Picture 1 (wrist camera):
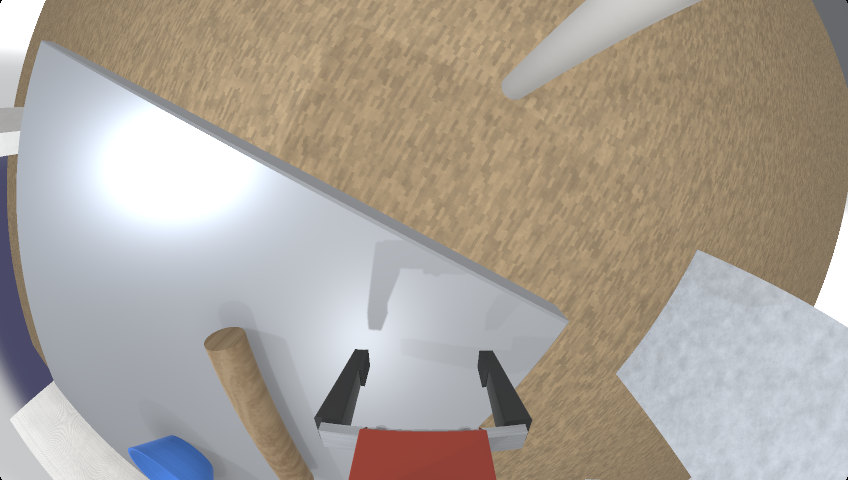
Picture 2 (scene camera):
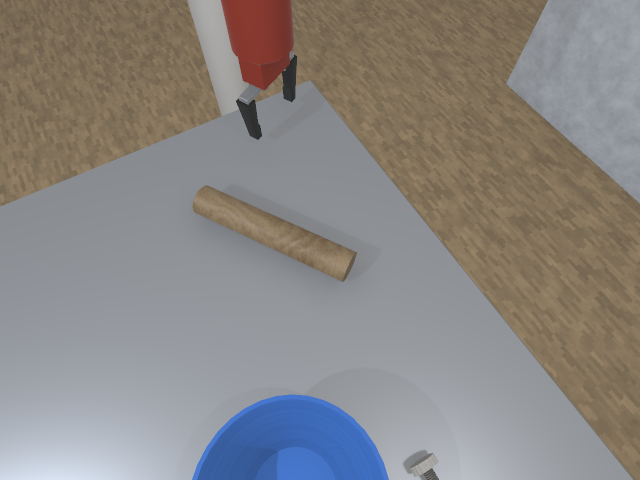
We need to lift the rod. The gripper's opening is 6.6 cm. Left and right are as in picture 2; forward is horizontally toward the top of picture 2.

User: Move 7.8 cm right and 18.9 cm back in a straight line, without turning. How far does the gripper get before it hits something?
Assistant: About 13.0 cm
